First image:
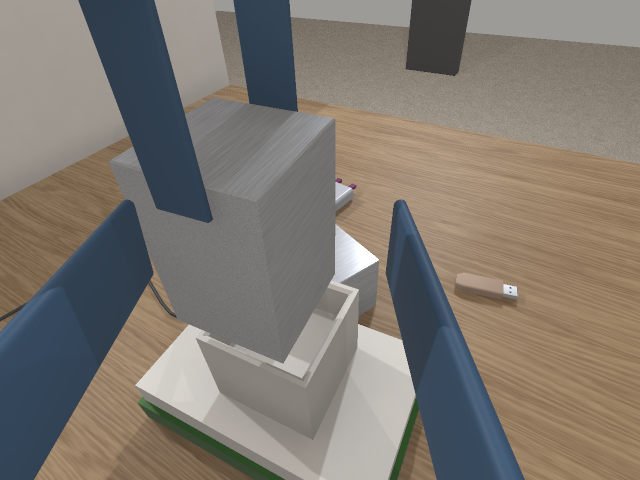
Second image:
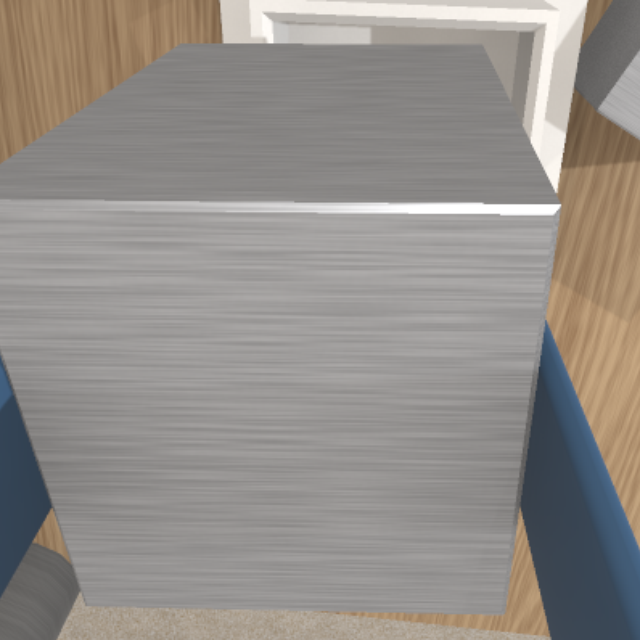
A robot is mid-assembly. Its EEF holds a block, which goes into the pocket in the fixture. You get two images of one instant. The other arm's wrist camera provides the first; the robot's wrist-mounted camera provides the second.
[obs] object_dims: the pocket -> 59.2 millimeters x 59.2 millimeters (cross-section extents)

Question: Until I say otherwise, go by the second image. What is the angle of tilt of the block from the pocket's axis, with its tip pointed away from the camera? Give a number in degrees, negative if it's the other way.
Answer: -1
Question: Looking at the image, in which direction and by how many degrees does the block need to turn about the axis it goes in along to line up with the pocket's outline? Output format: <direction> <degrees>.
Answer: clockwise 2
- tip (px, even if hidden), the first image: (260, 296)
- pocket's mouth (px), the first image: (280, 312)
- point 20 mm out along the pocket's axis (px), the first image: (276, 289)
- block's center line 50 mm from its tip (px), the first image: (245, 219)
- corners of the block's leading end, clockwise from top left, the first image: (243, 246), (333, 275), (282, 362), (180, 320)
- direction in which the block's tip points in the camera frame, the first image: [0.03, 0.75, 0.66]
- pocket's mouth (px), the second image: (397, 161)
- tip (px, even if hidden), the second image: (336, 190)
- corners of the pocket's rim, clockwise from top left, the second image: (270, 22), (536, 32), (504, 277), (282, 268)
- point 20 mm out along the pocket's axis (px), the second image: (396, 186)
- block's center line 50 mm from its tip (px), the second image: (311, 297)
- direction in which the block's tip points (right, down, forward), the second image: [0.03, -0.56, 0.83]
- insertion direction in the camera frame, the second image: [0.03, -0.54, 0.84]
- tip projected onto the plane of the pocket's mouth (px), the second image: (346, 155)
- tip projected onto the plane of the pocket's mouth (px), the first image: (267, 328)
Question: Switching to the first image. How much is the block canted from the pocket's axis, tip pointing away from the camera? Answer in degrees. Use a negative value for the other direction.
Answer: +1
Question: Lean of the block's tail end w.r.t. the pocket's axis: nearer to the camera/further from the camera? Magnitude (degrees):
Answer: nearer, 1 degree
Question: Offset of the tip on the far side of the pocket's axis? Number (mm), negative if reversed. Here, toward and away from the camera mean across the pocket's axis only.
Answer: -9.0
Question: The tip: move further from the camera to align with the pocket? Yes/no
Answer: yes
